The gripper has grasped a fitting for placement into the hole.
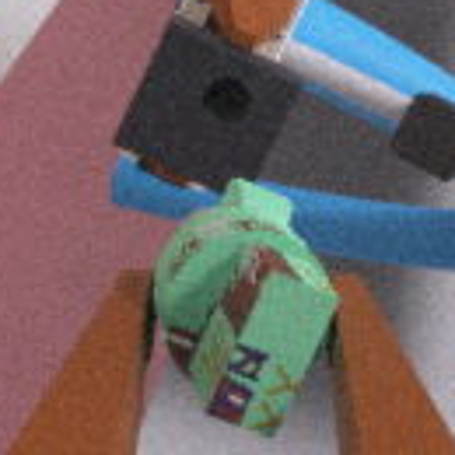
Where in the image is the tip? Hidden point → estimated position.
[206, 237]
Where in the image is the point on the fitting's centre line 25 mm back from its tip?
[230, 279]
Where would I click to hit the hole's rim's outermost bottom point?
[226, 124]
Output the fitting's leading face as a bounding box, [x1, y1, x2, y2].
[177, 208, 235, 265]
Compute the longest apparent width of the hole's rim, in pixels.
48
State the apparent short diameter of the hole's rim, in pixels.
47
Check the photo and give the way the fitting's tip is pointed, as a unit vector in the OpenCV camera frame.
[-0.19, -0.11, 0.98]
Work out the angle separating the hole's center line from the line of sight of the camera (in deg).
12
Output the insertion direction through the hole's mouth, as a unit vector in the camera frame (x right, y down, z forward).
[0.02, -0.17, 0.98]
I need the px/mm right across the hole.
3.7
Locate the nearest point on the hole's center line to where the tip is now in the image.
[219, 175]
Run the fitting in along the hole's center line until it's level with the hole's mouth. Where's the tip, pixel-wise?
[217, 147]
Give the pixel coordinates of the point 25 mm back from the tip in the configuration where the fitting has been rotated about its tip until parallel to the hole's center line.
[199, 289]
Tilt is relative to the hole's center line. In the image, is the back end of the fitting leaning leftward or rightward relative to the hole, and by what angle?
Rightward, 12°
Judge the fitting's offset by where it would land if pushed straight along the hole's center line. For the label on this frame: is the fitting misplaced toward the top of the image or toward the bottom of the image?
Bottom
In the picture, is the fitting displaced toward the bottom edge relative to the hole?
Yes
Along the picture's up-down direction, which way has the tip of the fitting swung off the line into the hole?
Downward
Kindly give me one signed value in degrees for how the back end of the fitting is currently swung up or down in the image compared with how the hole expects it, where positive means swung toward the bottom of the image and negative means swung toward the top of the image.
-4°
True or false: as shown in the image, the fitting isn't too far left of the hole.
False
